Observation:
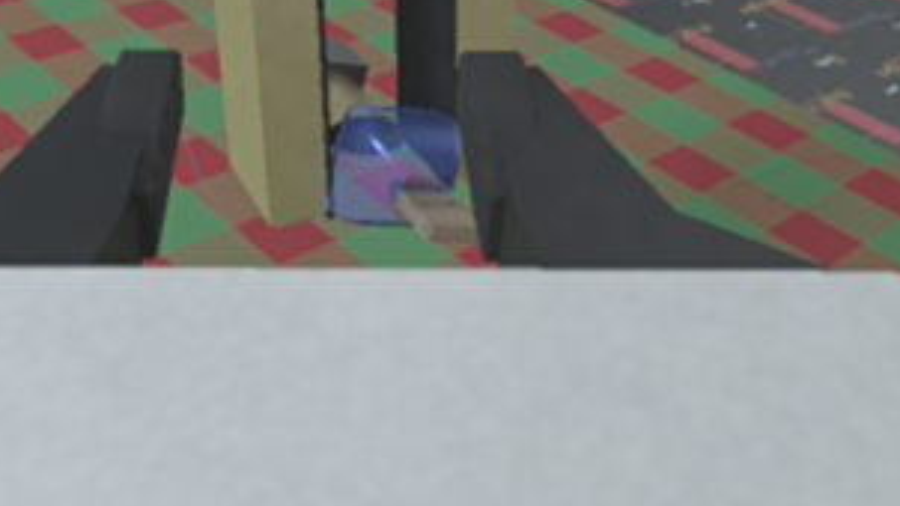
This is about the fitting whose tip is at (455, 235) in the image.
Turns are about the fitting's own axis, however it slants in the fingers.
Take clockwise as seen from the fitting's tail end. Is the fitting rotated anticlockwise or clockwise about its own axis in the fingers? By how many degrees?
anticlockwise, 18°
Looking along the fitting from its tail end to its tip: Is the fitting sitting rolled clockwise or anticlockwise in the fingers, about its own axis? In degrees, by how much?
anticlockwise, 18°
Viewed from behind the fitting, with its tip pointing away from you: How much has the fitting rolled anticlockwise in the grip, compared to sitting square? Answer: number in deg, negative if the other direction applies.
+18
